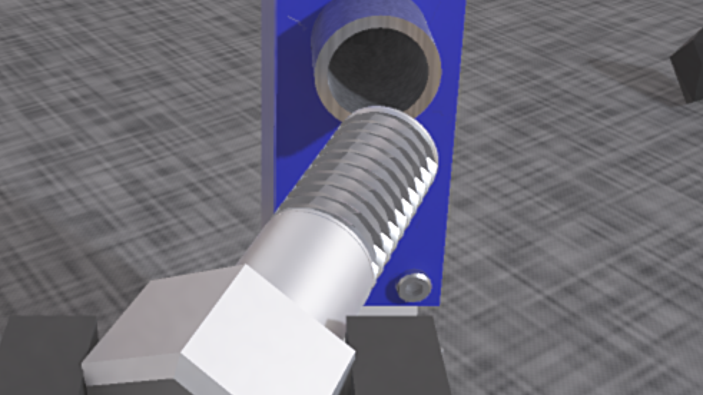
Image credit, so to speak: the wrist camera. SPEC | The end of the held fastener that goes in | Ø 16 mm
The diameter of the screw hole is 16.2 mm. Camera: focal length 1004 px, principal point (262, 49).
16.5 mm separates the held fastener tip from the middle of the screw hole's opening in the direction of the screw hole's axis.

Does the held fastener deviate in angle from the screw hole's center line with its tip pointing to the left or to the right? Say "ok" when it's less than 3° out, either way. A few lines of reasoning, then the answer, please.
Tip at (388, 150)
30 mm back along its center line: (303, 280)
If it were straight, that would be at (417, 273)
The difference has a component of 113.7 px to the left
At about 8.25 px/mm, that's 113.7 / 8.25 = 13.8 mm
Its rear end leans asin(13.8 / 30) = 27° that way, so its tip points to the right
=> right
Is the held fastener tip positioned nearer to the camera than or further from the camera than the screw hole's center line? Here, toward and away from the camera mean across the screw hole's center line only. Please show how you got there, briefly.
Tip at (388, 150), screw hole at (377, 74)
Gap along the axis ≈ 16.5 mm
Pushed straight in, it lands at (376, 99)
Its miss has a component of 24.6 px further from the camera
Scale that way ≈ 5.59 px/mm
Offset = 24.6 / 5.59 = 4.4 mm
=> further
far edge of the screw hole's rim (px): (388, 117)
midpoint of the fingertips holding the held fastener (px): (222, 360)
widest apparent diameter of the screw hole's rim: 102 px
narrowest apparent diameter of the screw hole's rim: 91 px
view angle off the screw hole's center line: 26°
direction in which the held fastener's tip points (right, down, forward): [0.45, -0.46, 0.77]
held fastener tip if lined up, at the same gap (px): (390, 122)
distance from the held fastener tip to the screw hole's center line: 4.6 mm
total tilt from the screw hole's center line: 27°
